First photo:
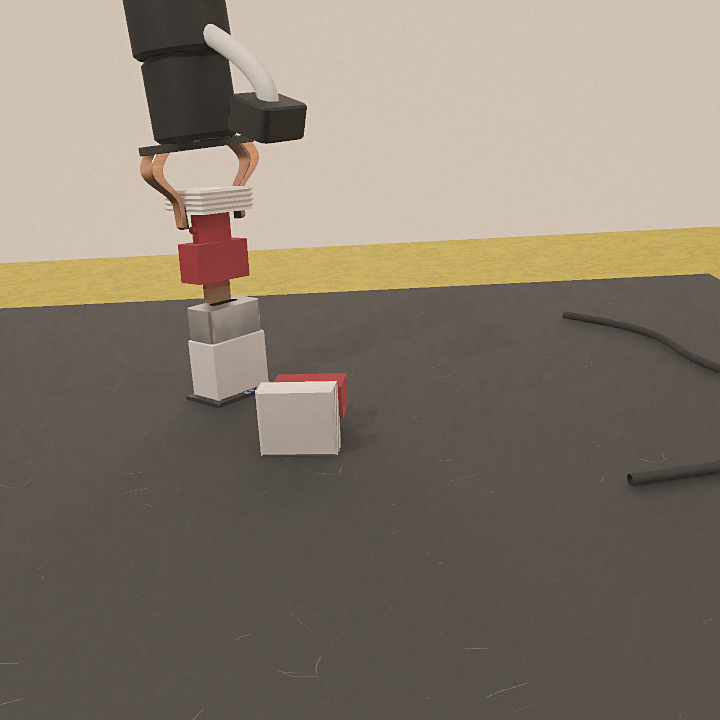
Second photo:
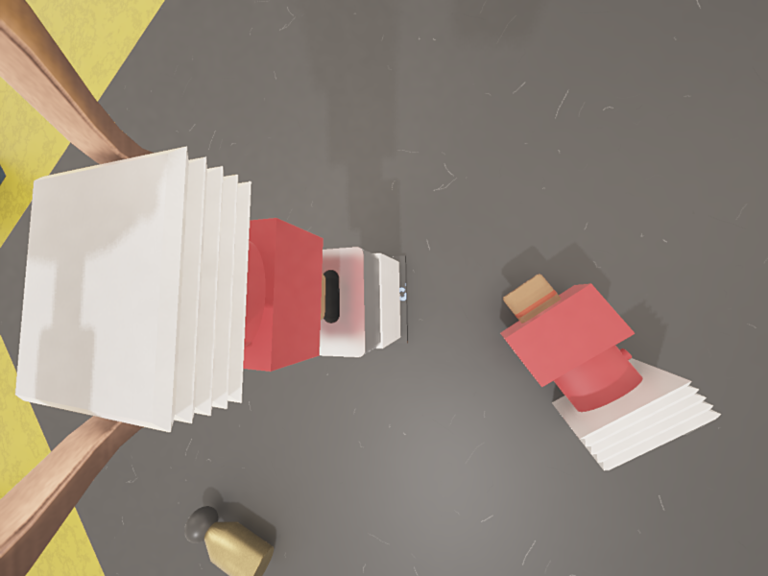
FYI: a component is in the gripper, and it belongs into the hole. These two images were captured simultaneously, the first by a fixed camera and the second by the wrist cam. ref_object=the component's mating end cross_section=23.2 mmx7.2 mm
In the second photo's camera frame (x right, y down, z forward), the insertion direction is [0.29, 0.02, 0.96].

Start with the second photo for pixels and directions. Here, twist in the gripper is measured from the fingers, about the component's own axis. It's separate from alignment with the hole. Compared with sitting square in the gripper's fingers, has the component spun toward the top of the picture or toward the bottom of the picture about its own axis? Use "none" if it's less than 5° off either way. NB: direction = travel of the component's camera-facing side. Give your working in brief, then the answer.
Across its tip, its midline runs from x=318, y=320 to x=319, y=274
Square in the fingers, that would run from x=317, y=320 to x=319, y=274
So it's rolled about 0°
Answer: none
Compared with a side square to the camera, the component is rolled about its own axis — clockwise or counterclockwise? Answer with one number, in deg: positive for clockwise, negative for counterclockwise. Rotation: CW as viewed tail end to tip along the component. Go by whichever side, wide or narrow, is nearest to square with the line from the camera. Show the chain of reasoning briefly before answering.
Across its tip, its midline runs from x=318, y=320 to x=319, y=274
Square to the camera, that would run from x=317, y=320 to x=320, y=274
So it's rolled about 2° counterclockwise
Answer: -2
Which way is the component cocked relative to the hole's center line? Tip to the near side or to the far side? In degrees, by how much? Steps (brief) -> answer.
If it were straight, the component would be seen about 30° from end-on
It's seen about 31° from end-on
Its tail end leans 31 - 30 = 1° to the far side, so its tip points to the near side
Answer: 1° to the near side
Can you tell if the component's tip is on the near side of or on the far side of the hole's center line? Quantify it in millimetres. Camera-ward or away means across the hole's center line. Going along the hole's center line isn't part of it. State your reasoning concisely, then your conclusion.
The second photo: tip at x=318, y=297, hole at x=330, y=296
The first photo: tip at x=217, y=300, hole at x=223, y=302
Let g be the gap along the axis, d the offset away from the second photo's camera, and s the offset downward in the second photo
s ≈ 0.2 mm
In the second photo it looks 5.6 mm out along the axis: 0.46 g + 0.89 d = 5.6
In the first photo it looks 1.5 mm out along the axis: 0.98 g + 0.16 d - 0.13 s = 1.5
Solving: g = 0.6 mm, d = 6.0 mm
Answer: 6.0 mm to the far side
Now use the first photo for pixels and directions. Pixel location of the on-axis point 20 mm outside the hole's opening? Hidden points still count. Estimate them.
x=220, y=276
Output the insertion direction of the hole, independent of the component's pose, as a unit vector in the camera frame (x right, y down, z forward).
[0.06, 0.96, 0.28]
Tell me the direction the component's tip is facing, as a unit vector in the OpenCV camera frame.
[0.05, 0.97, 0.25]
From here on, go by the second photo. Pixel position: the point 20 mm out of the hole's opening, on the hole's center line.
x=307, y=296
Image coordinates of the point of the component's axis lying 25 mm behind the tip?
x=284, y=295
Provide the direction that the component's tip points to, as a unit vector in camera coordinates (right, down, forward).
[0.31, 0.06, 0.95]
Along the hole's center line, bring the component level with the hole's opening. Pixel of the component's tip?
x=319, y=297
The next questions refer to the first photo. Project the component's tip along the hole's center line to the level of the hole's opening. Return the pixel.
x=218, y=301
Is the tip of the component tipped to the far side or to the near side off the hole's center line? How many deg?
2° to the near side
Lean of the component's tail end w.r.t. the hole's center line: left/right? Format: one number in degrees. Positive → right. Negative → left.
+1
